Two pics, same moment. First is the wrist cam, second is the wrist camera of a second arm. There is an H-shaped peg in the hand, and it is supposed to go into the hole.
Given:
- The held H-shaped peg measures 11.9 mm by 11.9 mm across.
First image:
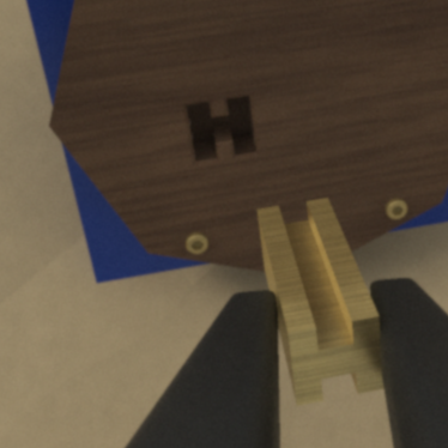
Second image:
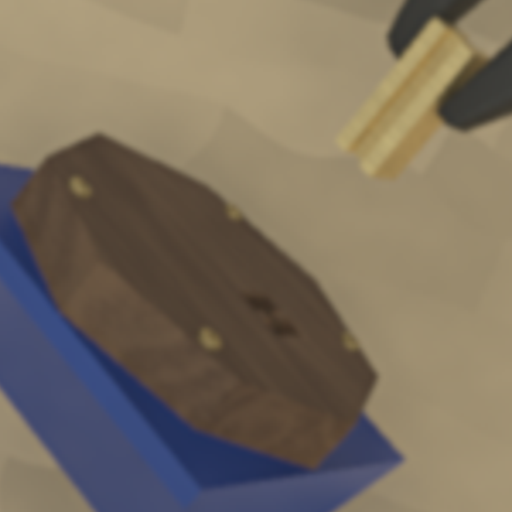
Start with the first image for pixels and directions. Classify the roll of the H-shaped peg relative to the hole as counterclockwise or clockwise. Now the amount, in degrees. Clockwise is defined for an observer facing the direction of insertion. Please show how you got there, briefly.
Across its tip, its midline runs from [261, 240] to [330, 228]
Matched to the hole, that would run from [261, 240] to [330, 228]
So it's rolled about 0°
So: 0°
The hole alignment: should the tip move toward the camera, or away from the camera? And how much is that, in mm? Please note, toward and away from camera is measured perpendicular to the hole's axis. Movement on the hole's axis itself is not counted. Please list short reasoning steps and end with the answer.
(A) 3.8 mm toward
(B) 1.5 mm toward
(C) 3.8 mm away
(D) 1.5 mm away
The first image: tip at [296, 234], hole at [222, 130]
The second image: tip at [364, 160], hole at [272, 314]
Let g be the gap along the axis, d the offset away from the first image's camera, and s the offset to the right in the first image
s ≈ 8.6 mm
In the first image it looks 19.6 mm out along the axis: 0.43 g + 0.9 d - 0.05 s = 19.6
In the second image it looks 38.6 mm out along the axis: 0.95 g + 0.31 d + 0.09 s = 38.6
Solving: g = 38.6 mm, d = 3.8 mm
So: A
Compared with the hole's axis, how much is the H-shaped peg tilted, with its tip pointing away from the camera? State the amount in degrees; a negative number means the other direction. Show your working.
If it were straight, the H-shaped peg would be seen about 34° from end-on
It's seen about 31° from end-on
Its tail end leans 34 - 31 = 3° toward the camera, so its tip points away from the camera
So: 3
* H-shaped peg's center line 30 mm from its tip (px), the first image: [331, 344]
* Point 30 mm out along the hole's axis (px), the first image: [236, 202]
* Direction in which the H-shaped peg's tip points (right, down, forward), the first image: [-0.17, -0.38, 0.91]
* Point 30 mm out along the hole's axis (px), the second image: [359, 216]
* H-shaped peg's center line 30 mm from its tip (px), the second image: [454, 53]
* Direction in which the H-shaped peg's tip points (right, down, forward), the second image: [-0.59, 0.70, 0.41]
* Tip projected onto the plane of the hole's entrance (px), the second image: [255, 287]
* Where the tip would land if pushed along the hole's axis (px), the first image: [266, 137]
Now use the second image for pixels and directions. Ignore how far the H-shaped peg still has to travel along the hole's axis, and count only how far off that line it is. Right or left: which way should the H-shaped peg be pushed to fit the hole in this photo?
It should be pushed to the right.
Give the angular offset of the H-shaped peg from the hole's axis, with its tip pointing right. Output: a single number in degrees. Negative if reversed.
1
